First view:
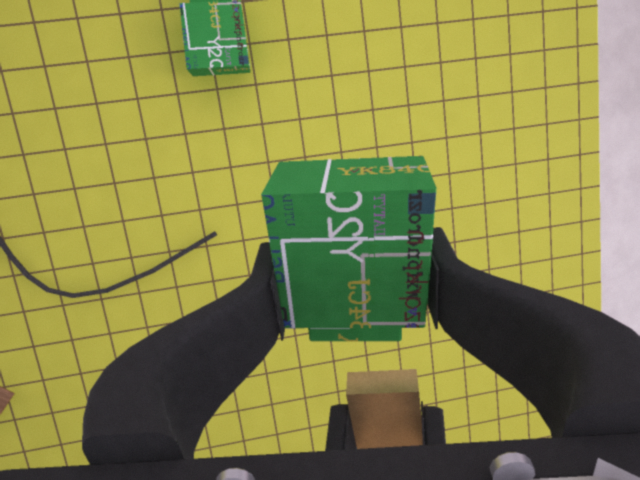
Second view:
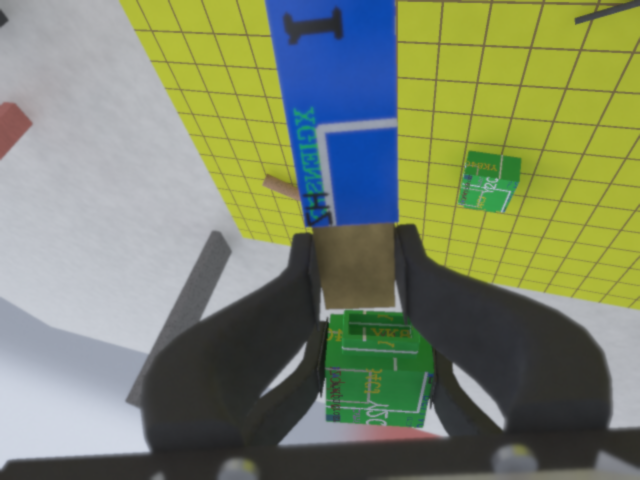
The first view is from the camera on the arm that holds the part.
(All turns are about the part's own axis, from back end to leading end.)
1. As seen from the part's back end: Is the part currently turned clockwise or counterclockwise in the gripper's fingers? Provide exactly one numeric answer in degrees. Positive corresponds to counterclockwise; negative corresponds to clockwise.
-4
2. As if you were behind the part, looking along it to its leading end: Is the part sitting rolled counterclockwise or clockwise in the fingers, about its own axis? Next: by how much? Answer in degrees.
4 deg clockwise
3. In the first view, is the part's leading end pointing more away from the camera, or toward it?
Away
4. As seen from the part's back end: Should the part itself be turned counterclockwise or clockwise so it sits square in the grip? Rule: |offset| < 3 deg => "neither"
Counterclockwise
